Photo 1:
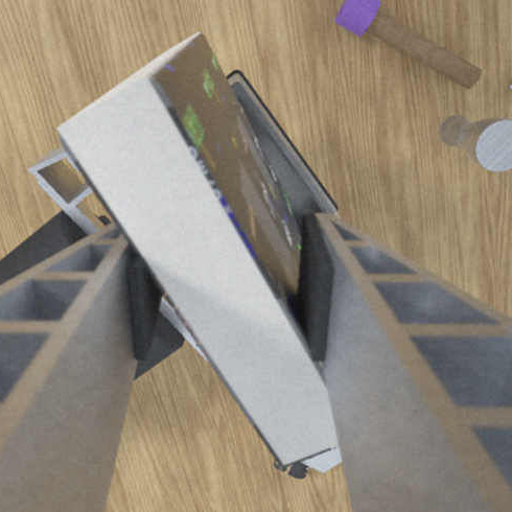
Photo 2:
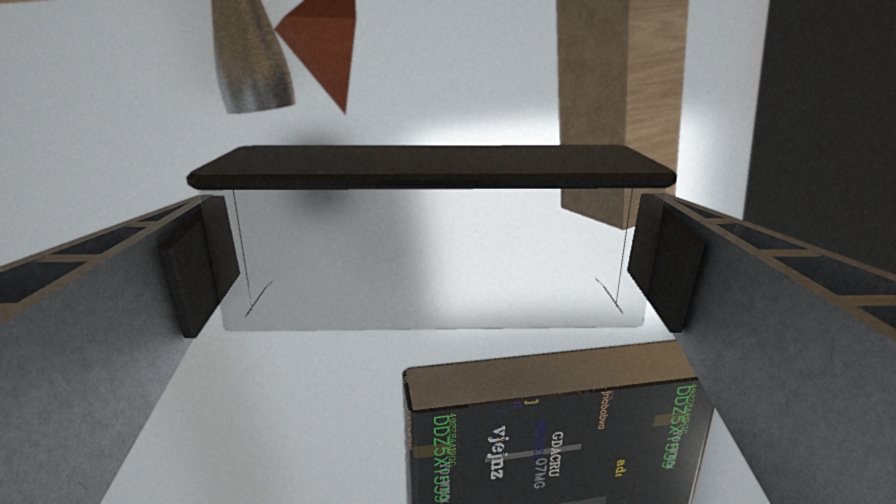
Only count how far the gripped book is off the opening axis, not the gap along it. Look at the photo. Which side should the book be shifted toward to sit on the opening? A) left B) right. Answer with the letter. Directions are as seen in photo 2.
A

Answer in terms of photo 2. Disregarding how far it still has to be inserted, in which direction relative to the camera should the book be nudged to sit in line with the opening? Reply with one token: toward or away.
toward
